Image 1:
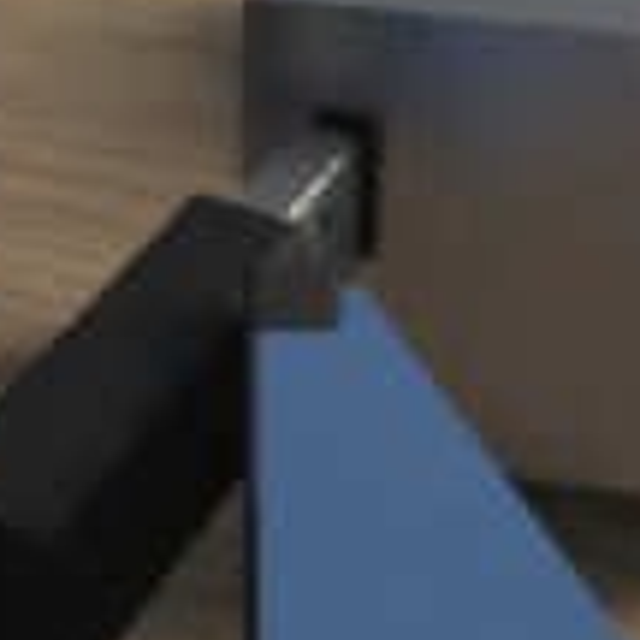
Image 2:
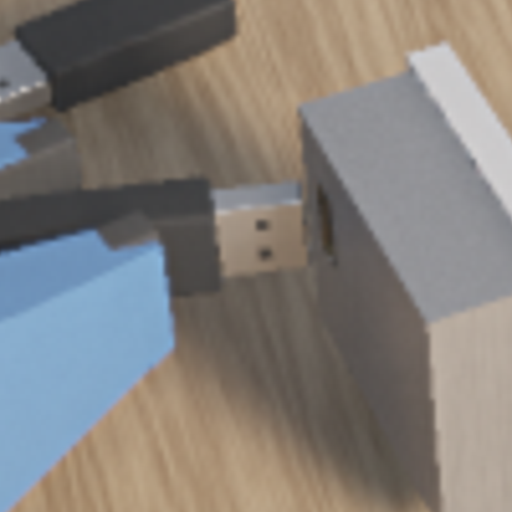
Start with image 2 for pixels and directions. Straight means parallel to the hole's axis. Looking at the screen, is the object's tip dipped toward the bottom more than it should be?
Yes
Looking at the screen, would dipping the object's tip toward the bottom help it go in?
No
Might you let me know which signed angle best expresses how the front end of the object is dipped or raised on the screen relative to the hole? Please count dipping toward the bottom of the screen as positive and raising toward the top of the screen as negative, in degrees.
+11°
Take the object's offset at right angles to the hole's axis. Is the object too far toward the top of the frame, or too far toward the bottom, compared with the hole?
Too far toward the top
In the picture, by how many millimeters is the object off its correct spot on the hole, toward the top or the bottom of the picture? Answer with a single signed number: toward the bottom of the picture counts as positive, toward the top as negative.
-0.9 mm
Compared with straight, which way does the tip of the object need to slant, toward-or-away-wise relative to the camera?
Away from the camera
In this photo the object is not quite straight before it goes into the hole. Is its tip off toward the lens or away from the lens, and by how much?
Toward the lens, 13°
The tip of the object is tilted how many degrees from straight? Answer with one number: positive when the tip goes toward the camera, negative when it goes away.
+13°
